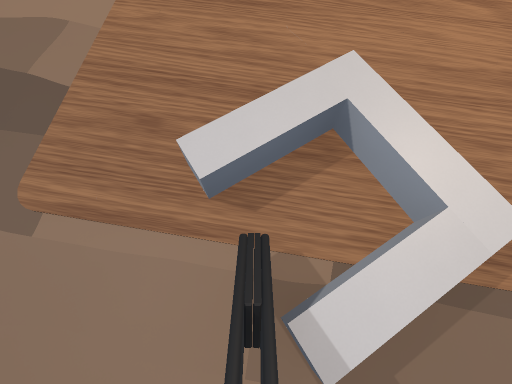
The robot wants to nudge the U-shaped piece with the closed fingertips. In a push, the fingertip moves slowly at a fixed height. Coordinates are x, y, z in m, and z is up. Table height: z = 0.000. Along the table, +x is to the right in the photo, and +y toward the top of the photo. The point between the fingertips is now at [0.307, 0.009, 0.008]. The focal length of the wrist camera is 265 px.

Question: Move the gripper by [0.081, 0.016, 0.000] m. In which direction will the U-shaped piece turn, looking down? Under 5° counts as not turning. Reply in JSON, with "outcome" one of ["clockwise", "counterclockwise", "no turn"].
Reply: {"outcome": "counterclockwise"}

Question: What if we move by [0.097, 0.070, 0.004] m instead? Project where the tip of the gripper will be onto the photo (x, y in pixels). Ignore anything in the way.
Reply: [461, 101]

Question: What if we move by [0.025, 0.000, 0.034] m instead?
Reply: [346, 233]
